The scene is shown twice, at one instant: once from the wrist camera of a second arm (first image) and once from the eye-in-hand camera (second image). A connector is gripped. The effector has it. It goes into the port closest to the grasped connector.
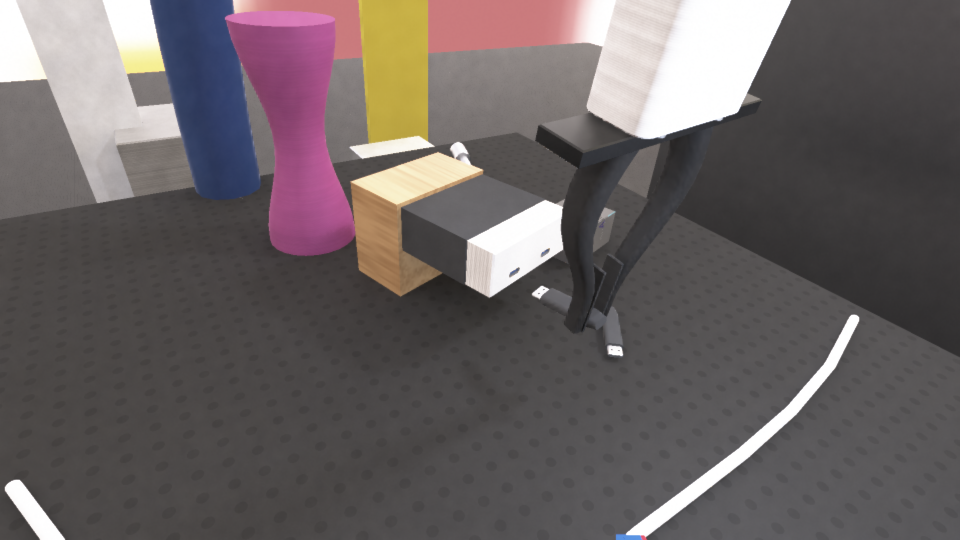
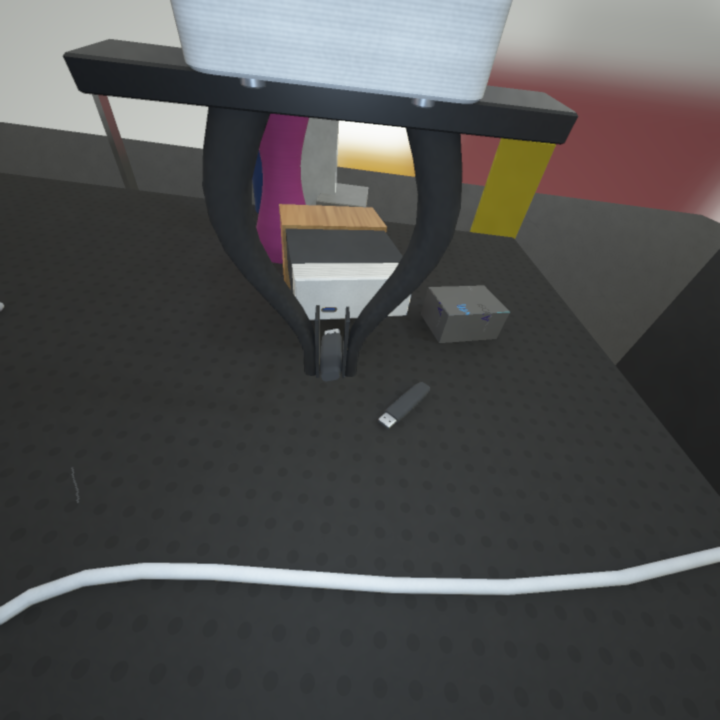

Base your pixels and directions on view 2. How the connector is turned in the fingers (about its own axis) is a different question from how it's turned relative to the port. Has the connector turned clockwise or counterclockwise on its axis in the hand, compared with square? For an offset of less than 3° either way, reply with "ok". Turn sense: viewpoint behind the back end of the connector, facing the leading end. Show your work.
Across its leading end, its midline runs from (324, 333) to (339, 330)
Square in the fingers, that would run from (324, 331) to (339, 332)
So it's rolled about 15° counterclockwise
Answer: counterclockwise
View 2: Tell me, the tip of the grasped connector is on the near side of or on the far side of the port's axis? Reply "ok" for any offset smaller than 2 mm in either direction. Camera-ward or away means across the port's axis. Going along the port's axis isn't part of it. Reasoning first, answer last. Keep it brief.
View 2: leading end at (331, 331), port at (329, 309)
View 1: leading end at (537, 291), port at (514, 272)
Let g be the gap along the axis, d the offset away from view 2's camera, and s the offset to the right in view 2
s ≈ -1.8 mm
In view 2 it looks 12.0 mm out along the axis: 0.58 g + 0.82 d + 0.01 s = 12.0
In view 1 it looks 15.1 mm out along the axis: 0.88 g + 0.38 d + 0.28 s = 15.1
Solving: g = 16.4 mm, d = 3.0 mm
Answer: far side
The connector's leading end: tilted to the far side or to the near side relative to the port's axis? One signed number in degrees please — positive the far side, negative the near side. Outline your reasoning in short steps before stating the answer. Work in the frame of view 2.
Leading end at (331, 331)
30 mm back along its center line: (330, 361)
If it were straight, that would be at (342, 369)
The difference has a component of 9.2 px to the near side
At about 1.47 px/mm, that's 9.2 / 1.47 = 6.3 mm
Its back end leans asin(6.3 / 30) = 12° that way, so its leading end points to the far side
Answer: 12
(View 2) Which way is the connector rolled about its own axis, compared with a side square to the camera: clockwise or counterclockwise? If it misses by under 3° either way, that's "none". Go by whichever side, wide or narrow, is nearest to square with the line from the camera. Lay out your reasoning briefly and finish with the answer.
Across its leading end, its midline runs from (324, 333) to (339, 330)
Square to the camera, that would run from (324, 331) to (339, 332)
So it's rolled about 15° counterclockwise
Answer: counterclockwise
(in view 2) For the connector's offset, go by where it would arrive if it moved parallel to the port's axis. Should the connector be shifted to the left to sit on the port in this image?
No
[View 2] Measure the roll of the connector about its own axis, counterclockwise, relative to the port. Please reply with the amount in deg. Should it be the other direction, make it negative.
15
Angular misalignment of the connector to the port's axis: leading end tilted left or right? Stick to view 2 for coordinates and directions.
right
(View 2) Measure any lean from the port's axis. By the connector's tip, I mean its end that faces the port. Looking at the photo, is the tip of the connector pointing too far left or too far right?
It's pointing too far right.
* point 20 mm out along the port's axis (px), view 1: (544, 287)
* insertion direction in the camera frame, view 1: [-0.75, -0.40, 0.52]
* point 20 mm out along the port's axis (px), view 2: (335, 330)
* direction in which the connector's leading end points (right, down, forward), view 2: [-0.06, -0.55, 0.83]
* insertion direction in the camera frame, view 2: [-0.23, -0.68, 0.70]
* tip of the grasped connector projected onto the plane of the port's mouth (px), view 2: (327, 314)
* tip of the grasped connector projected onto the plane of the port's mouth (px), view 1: (512, 278)
